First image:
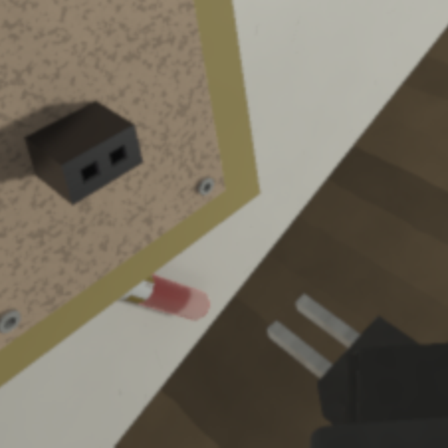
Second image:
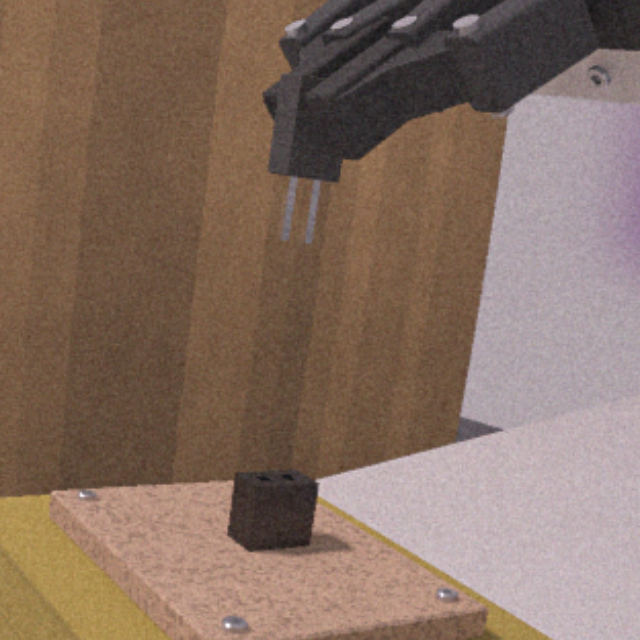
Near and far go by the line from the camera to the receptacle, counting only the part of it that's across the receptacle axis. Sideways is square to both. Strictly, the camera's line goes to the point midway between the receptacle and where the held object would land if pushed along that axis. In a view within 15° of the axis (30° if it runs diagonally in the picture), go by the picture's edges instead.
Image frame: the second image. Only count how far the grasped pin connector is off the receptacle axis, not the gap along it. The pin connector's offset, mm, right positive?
-2.8 mm
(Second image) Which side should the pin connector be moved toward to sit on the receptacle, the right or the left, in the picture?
right
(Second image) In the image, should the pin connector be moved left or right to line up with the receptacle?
Right
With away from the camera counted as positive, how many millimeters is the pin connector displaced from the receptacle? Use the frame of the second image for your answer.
3.8 mm
